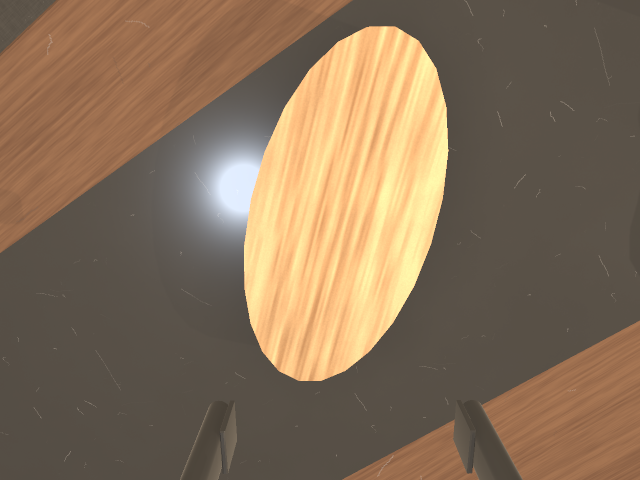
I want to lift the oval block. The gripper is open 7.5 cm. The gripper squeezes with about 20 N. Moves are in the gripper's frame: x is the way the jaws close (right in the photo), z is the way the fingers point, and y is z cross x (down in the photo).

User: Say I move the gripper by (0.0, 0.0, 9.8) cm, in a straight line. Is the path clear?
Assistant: No

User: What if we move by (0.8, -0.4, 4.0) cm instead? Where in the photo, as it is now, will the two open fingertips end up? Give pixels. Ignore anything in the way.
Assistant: (272, 351) and (448, 350)

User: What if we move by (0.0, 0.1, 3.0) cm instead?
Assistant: (249, 375) and (433, 375)

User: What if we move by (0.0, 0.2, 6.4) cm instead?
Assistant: (261, 339) and (416, 338)
